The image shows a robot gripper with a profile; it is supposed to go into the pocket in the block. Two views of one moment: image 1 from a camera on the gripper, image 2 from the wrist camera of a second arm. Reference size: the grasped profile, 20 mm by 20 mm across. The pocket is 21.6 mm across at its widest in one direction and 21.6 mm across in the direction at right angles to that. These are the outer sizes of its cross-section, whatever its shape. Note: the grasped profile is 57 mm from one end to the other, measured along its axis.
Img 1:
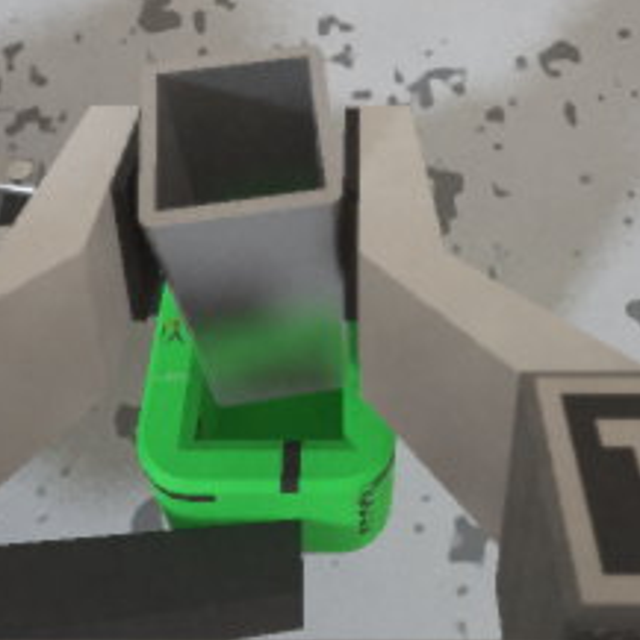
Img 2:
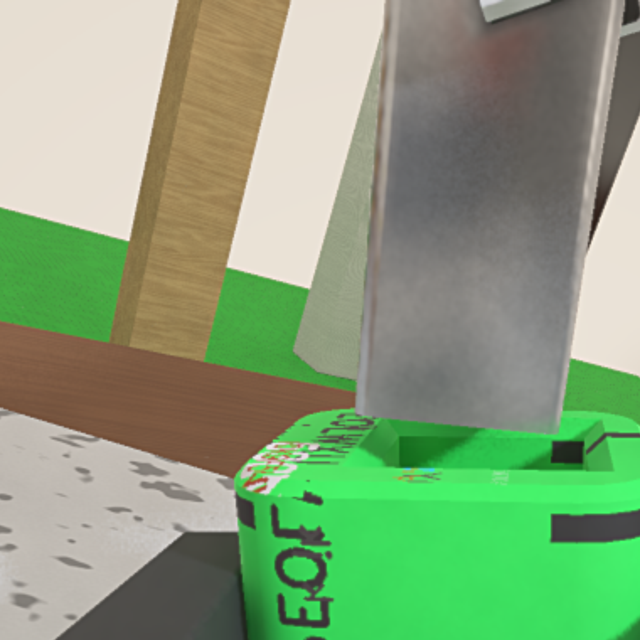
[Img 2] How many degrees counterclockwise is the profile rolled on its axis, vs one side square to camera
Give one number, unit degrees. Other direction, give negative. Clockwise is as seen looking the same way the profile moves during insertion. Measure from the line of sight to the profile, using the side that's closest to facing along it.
4
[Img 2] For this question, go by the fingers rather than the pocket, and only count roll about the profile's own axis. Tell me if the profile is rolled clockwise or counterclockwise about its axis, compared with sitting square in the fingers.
counterclockwise
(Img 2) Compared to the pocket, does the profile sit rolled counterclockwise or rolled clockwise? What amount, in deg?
counterclockwise, 9 degrees
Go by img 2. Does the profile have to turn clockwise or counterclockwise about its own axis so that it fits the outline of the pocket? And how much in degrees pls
clockwise, 9 degrees
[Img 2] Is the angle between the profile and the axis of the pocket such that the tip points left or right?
left
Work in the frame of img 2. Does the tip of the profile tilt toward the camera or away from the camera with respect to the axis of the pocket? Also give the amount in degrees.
away, 1 degree
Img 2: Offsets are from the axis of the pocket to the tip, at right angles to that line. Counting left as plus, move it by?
-3.4 mm
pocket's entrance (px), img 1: (273, 361)
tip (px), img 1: (278, 329)
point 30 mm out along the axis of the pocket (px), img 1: (257, 255)
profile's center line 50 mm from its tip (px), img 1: (244, 161)
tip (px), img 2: (453, 404)
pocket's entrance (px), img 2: (484, 440)
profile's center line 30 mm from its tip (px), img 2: (488, 85)
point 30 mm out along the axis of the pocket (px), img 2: (487, 124)
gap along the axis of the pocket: 3.5 mm
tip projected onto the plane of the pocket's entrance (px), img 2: (453, 438)
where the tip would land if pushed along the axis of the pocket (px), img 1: (280, 340)
